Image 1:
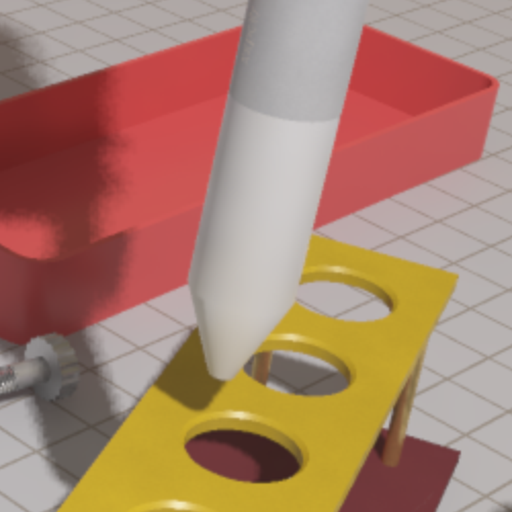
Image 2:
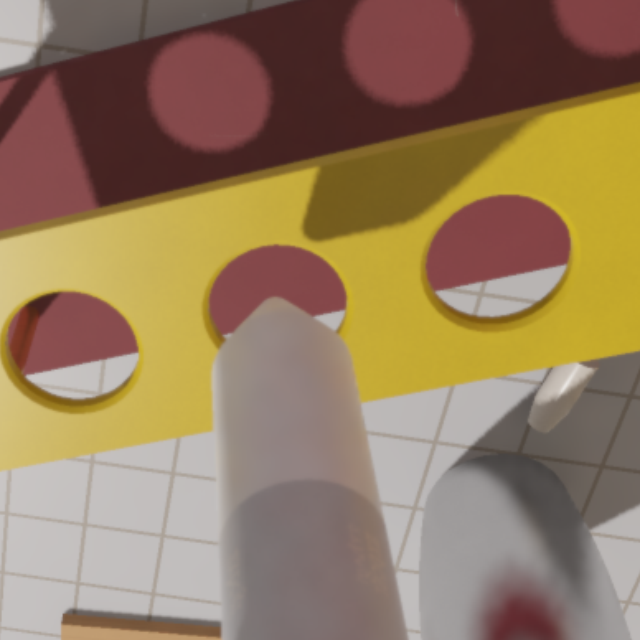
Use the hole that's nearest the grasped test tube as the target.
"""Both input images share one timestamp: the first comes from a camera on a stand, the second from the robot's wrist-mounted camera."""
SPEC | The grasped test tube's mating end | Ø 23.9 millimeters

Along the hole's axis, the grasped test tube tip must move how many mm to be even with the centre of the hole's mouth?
15.9 mm
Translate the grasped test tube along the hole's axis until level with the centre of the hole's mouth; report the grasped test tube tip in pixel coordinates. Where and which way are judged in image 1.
(210, 432)
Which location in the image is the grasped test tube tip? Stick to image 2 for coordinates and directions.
(274, 311)
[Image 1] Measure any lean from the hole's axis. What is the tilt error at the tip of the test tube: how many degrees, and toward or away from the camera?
3° toward the camera
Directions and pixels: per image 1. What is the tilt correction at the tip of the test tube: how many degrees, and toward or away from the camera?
3° away from the camera
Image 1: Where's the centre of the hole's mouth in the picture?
(244, 446)
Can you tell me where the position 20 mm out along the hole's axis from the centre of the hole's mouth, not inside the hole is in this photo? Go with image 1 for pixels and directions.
(259, 371)
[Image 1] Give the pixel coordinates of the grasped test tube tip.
(221, 373)
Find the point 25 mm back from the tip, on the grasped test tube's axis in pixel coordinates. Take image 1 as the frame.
(244, 274)
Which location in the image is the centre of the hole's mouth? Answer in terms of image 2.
(277, 310)
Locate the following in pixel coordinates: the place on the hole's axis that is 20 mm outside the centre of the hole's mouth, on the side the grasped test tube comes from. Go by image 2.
(277, 364)
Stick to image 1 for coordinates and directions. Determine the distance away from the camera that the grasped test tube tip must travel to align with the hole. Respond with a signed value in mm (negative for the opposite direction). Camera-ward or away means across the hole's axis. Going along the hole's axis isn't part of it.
-3.2
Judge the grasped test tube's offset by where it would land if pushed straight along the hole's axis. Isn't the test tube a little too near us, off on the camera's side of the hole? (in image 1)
No
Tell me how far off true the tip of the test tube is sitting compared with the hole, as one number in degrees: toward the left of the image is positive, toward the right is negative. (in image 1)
2°
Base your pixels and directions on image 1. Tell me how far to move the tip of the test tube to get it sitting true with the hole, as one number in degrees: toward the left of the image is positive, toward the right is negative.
-2°
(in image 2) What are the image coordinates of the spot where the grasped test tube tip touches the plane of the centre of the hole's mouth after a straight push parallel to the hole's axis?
(274, 270)
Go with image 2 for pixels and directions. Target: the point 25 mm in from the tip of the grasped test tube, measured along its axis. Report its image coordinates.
(283, 386)
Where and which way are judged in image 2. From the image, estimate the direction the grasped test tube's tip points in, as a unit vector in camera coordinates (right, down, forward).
[0.01, -0.61, 0.79]
